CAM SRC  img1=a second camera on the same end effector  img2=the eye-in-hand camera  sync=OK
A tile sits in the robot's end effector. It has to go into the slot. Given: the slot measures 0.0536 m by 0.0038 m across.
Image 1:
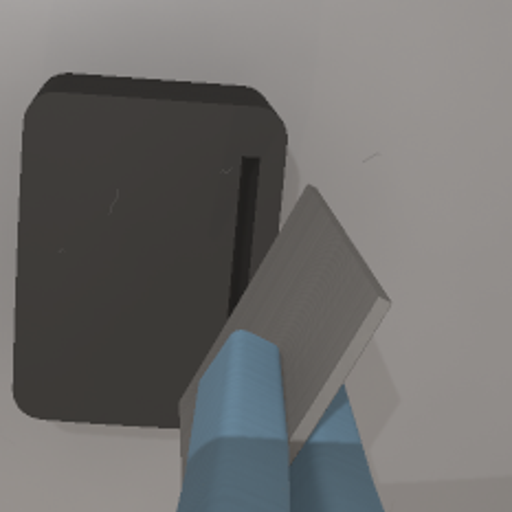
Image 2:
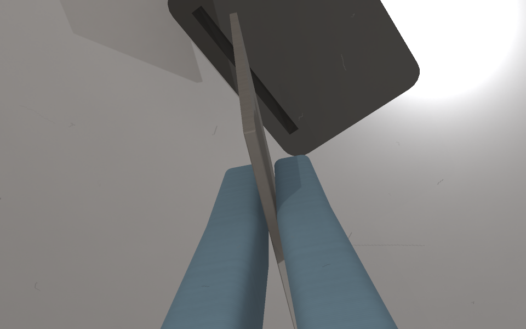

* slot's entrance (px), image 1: (239, 280)
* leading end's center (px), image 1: (246, 298)
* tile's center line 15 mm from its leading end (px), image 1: (252, 323)
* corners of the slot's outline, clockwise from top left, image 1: (241, 156), (260, 157), (237, 395), (219, 394)
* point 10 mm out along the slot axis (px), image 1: (244, 296)
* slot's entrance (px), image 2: (248, 75)
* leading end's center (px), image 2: (252, 95)
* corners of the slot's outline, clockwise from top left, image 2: (191, 13), (201, 5), (298, 128), (289, 134)
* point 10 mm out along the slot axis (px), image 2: (249, 87)
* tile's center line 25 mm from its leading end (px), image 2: (259, 134)
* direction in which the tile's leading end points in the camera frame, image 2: [-0.09, -0.53, 0.84]
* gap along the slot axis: 14 mm
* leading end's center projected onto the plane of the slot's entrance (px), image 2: (250, 77)
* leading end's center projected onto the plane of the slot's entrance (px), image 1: (240, 275)
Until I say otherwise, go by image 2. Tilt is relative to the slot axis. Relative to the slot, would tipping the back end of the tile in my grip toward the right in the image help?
No
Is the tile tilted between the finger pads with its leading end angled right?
no
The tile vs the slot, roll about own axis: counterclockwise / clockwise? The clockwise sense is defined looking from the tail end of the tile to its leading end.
clockwise
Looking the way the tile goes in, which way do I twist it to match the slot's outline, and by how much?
Counterclockwise, 24°
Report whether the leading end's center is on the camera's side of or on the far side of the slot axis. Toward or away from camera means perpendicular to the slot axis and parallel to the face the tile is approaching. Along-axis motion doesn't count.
far side
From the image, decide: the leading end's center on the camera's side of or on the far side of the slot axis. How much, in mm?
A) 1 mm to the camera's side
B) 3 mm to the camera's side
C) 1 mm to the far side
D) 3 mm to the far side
C
